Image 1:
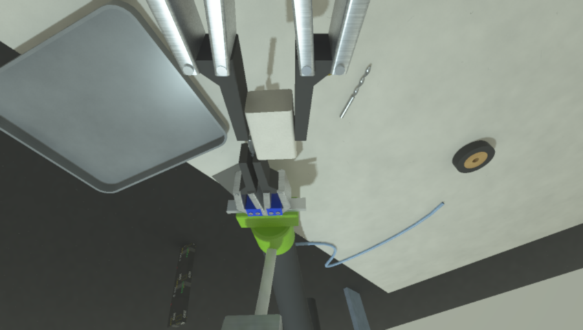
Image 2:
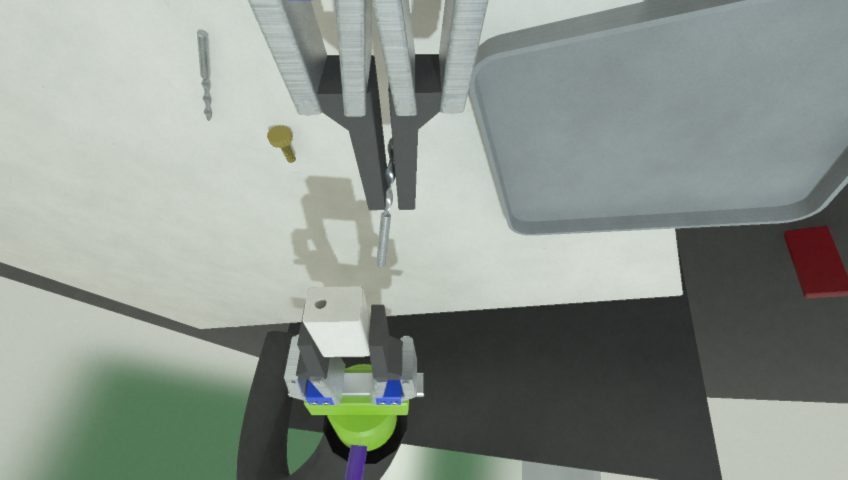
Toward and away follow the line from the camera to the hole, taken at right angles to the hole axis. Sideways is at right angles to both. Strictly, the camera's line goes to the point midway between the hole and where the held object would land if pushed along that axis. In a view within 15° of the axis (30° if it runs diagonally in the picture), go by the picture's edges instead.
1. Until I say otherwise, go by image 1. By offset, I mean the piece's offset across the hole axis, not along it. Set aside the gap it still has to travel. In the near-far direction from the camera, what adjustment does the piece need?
Move it nearer the camera.

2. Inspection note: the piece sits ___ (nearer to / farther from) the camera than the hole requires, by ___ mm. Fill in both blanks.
Farther from, 22.6 mm

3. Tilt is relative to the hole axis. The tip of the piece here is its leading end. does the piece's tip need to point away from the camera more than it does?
yes

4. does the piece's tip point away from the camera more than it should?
no

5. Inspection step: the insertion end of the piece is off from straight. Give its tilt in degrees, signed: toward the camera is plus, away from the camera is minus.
24°

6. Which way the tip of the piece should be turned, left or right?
It should be turned to the left.

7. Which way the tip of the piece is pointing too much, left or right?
It points too much to the right.

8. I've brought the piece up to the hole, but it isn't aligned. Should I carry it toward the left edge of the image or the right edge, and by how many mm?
The right edge, 24.0 mm

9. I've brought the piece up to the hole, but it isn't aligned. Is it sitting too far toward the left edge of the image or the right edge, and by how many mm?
The left edge, 24.0 mm

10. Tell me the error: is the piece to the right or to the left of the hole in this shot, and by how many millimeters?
To the left, 24.0 millimeters
